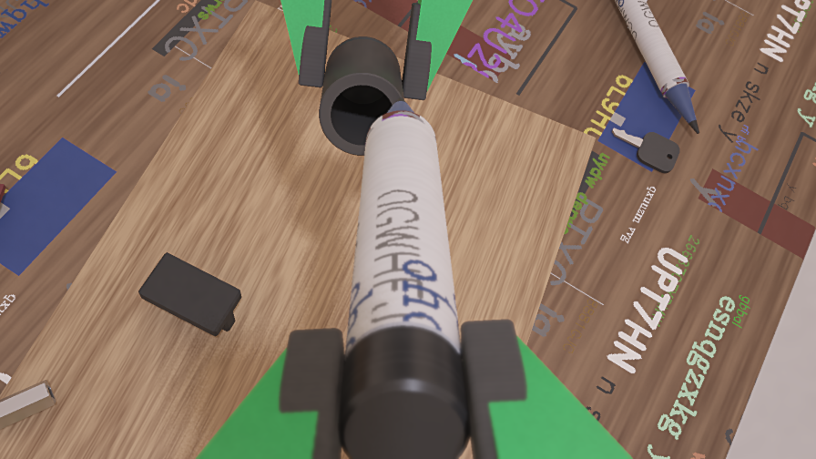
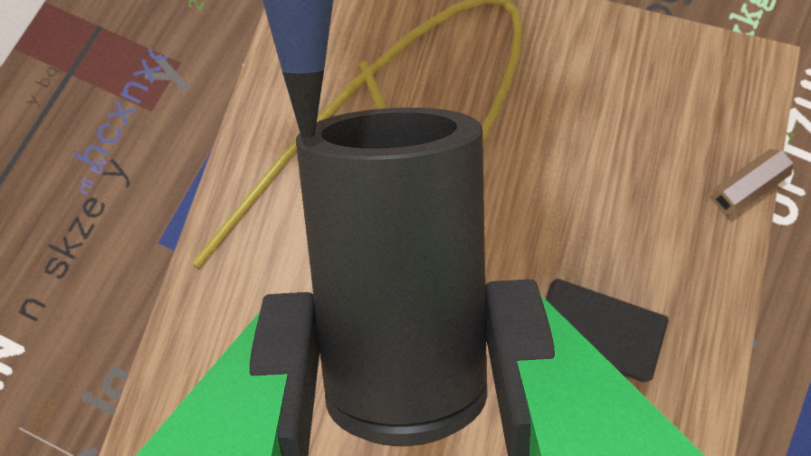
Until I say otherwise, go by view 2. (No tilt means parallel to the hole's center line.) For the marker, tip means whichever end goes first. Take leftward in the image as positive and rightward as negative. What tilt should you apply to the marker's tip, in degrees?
-2°

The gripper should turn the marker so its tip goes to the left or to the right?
So the tip goes to the right.

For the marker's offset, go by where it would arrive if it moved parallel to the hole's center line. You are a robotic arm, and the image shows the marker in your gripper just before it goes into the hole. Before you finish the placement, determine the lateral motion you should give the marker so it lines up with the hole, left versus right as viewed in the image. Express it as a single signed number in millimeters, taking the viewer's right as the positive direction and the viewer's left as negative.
+11.3 mm

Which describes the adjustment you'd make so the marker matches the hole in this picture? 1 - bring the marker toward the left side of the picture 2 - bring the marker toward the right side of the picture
2

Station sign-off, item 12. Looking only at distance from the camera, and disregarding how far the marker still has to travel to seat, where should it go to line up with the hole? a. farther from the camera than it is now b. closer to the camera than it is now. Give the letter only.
a

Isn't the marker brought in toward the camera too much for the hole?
Yes

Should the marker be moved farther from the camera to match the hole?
Yes
